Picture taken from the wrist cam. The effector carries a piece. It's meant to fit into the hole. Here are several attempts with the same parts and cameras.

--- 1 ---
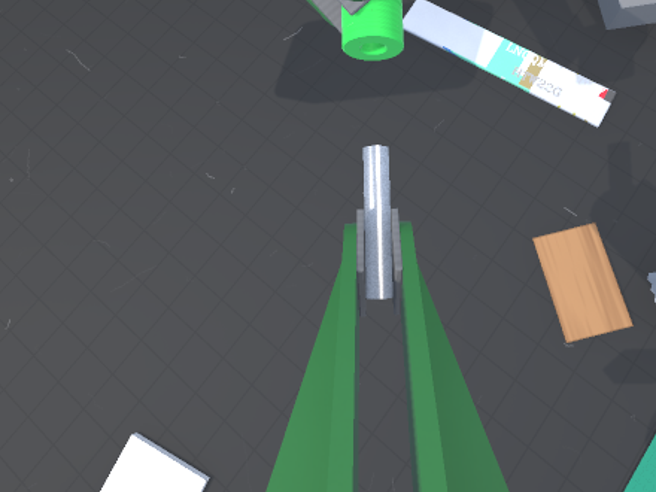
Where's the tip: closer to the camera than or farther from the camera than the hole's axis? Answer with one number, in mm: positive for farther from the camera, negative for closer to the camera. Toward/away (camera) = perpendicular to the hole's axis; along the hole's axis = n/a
-3.1
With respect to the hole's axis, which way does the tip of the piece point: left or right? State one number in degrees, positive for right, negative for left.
0
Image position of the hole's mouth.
(373, 48)
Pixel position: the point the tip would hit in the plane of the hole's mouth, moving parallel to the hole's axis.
(373, 43)

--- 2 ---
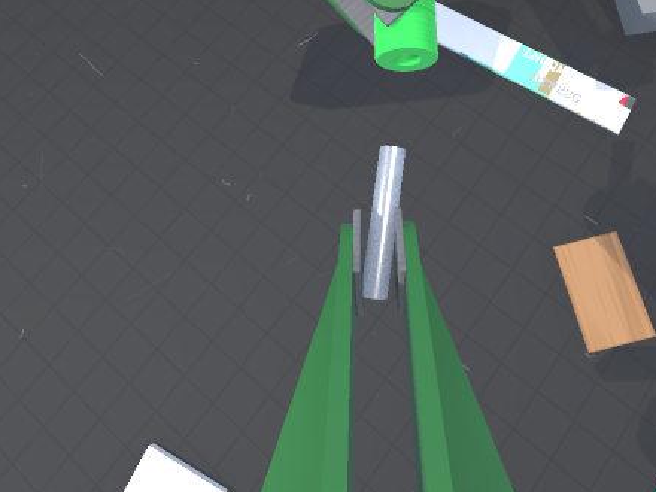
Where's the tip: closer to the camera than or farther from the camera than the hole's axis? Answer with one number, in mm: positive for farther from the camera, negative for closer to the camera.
-1.8
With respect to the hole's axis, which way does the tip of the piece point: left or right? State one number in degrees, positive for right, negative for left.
9
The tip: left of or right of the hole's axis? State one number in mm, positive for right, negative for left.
-4.3
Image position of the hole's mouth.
(406, 60)
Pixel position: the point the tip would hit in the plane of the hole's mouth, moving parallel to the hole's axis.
(389, 57)

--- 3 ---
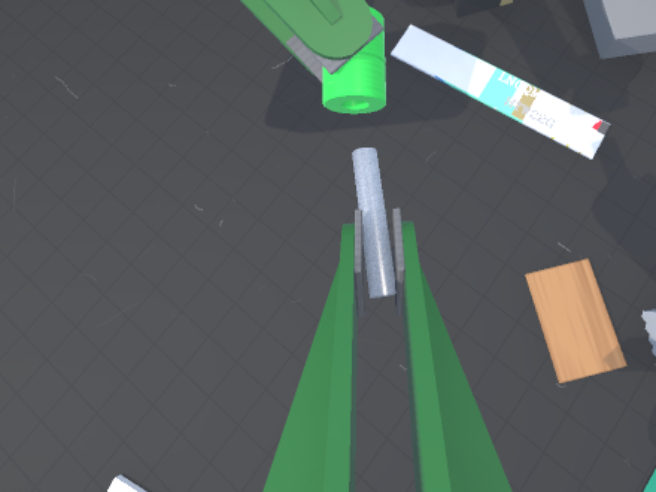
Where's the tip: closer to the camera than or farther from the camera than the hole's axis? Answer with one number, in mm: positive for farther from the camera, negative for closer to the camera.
1.0
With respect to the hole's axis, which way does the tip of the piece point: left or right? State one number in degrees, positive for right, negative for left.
-6
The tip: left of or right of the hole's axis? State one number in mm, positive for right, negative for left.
2.2
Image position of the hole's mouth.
(354, 105)
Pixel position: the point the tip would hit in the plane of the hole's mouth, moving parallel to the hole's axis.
(363, 106)

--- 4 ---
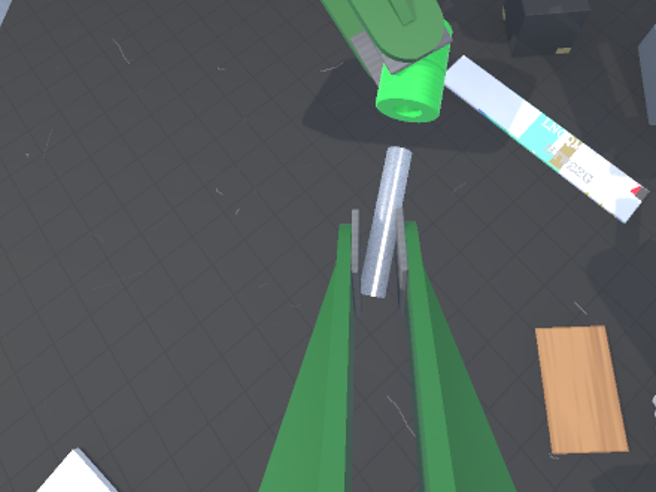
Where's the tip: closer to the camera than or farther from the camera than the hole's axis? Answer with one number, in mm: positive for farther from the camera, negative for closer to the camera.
2.9
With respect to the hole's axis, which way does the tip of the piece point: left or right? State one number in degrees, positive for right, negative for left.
1
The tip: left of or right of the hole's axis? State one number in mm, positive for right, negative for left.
0.0
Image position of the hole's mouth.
(407, 111)
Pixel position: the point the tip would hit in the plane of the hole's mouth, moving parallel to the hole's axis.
(406, 115)

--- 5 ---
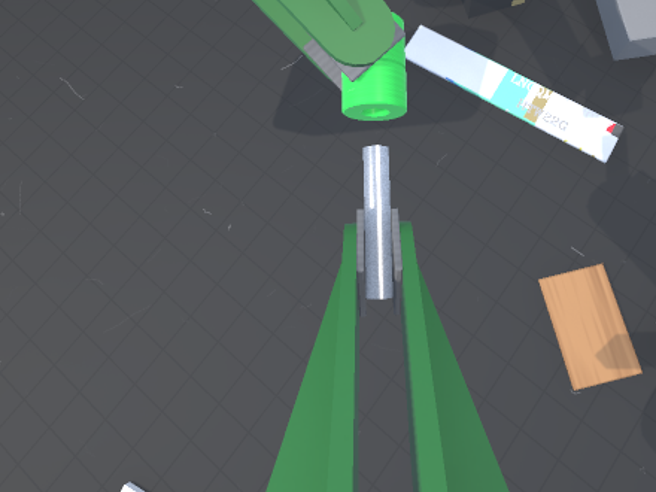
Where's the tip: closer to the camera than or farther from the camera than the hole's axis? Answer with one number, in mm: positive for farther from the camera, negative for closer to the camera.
0.0
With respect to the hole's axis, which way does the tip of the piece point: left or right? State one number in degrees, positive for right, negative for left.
0
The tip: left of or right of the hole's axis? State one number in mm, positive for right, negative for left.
0.0
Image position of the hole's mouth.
(374, 112)
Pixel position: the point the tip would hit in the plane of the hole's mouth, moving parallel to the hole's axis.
(374, 112)
